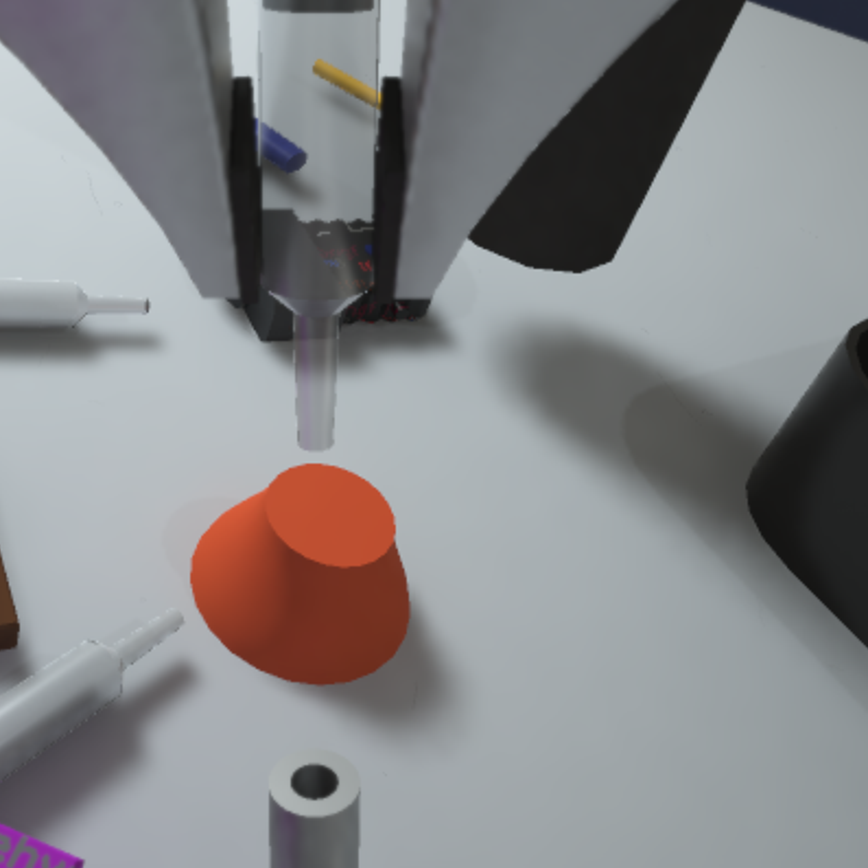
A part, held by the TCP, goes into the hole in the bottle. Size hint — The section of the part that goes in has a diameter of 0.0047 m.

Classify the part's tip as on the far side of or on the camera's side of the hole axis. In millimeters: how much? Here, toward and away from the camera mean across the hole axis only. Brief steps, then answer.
Tip at (315, 443), hole at (314, 781)
Gap along the axis ≈ 45.2 mm
Pushed straight in, it lands at (314, 783)
Its miss has a component of 2.3 px towards the camera
Scale that way ≈ 6.21 px/mm
Offset = 2.3 / 6.21 = 0.4 mm
Answer: camera's side, 0.4 mm
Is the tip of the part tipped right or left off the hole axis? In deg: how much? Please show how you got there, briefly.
Tip at (315, 443)
30 mm back along its center line: (317, 160)
If it were straight, that would be at (315, 160)
The difference has a component of 1.4 px right
At about 10.53 px/mm, that's 1.4 / 10.53 = 0.1 mm
Its rear end leans asin(0.1 / 30) = 0° that way
Answer: 0°
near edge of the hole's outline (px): (314, 799)
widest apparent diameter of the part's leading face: 36 px
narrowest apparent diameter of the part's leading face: 16 px
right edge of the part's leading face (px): (333, 443)
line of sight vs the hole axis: 47°
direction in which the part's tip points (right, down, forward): [-0.01, 0.93, 0.36]
